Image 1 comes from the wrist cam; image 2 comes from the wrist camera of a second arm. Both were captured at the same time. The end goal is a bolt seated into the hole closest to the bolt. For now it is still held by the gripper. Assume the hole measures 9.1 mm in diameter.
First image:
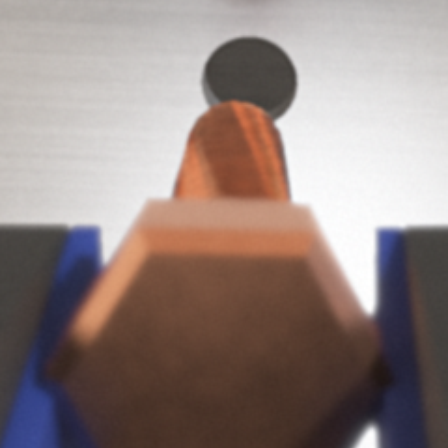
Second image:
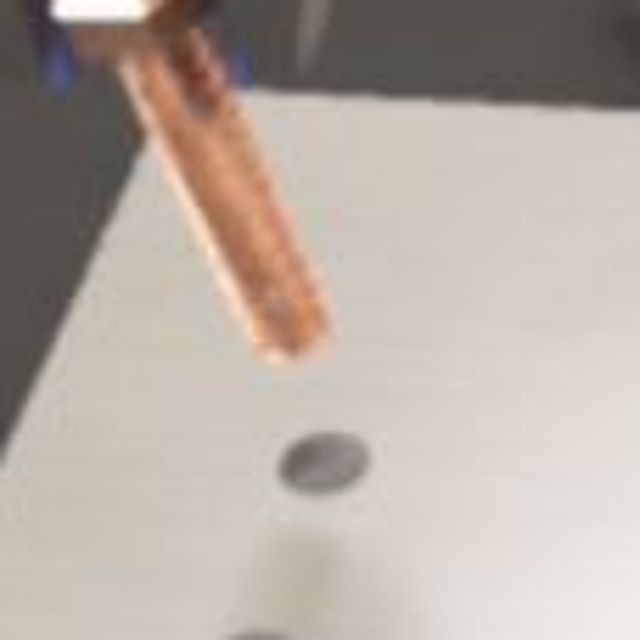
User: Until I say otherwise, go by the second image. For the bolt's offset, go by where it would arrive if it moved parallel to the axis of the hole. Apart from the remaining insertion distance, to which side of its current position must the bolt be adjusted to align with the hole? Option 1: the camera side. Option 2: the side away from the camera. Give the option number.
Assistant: 2
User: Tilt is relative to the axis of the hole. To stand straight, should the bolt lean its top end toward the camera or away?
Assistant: away
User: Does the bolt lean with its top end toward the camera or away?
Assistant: toward
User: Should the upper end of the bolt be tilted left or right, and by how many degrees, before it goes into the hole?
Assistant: Right, 7 degrees
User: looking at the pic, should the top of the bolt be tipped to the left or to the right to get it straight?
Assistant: right
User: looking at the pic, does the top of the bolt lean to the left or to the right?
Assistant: left
